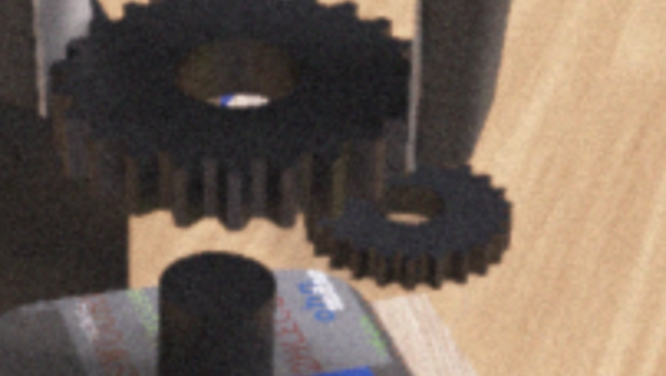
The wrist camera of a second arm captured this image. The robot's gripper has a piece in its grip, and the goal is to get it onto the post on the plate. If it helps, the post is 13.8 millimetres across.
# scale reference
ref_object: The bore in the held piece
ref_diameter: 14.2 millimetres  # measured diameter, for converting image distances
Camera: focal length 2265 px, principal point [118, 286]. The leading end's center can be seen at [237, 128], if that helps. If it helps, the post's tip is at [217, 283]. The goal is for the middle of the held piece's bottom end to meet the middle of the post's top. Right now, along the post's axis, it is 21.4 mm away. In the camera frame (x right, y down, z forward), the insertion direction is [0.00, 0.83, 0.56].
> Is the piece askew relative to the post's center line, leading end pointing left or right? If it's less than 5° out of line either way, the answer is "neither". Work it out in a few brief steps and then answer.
Leading end at [237, 128]
10 mm back along its center line: [237, 49]
If it were straight, that would be at [240, 48]
The difference has a component of 2.9 px left
At about 9.34 px/mm, that's 2.9 / 9.34 = 0.3 mm
Its rear end leans asin(0.3 / 10) = 2° that way, so its leading end points right
=> neither
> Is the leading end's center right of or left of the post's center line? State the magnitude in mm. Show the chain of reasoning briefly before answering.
Leading end at [237, 128], post at [217, 283]
Gap along the axis ≈ 21.4 mm
Pushed straight on, it lands at [232, 289]
Its miss has a component of 15.1 px right
Scale that way ≈ 8.69 px/mm
Offset = 15.1 / 8.69 = 1.7 mm
=> 1.7 mm right
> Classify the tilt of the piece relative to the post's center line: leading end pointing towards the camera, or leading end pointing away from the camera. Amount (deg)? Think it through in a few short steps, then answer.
Leading end at [237, 128]
10 mm back along its center line: [237, 49]
If it were straight, that would be at [240, 48]
The difference has a component of 0.8 px towards the camera
At about 4.45 px/mm, that's 0.8 / 4.45 = 0.2 mm
Its rear end leans asin(0.2 / 10) = 1° that way, so its leading end points away from the camera
=> 1° away
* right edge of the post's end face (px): [277, 285]
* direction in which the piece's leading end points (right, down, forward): [0.03, 0.82, 0.58]
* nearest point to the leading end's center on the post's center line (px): [222, 123]
